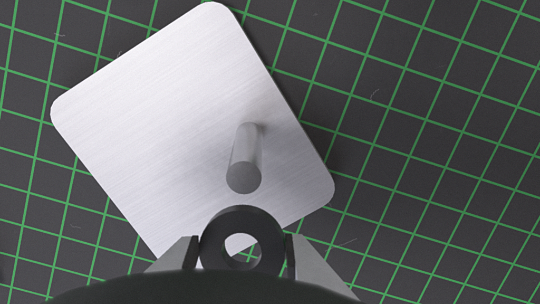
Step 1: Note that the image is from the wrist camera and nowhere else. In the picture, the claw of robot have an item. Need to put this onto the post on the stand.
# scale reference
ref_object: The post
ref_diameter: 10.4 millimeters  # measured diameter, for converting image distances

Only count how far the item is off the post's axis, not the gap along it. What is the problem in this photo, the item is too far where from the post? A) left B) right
B
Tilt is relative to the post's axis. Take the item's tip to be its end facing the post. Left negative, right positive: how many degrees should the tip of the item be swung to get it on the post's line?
-6°
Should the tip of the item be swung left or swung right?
It should be swung left.
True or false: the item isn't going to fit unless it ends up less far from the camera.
True
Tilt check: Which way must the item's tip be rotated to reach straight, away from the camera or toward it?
The tip must be rotated 6° toward the camera.
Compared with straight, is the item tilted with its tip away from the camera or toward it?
It's tilted with its tip away from the camera.
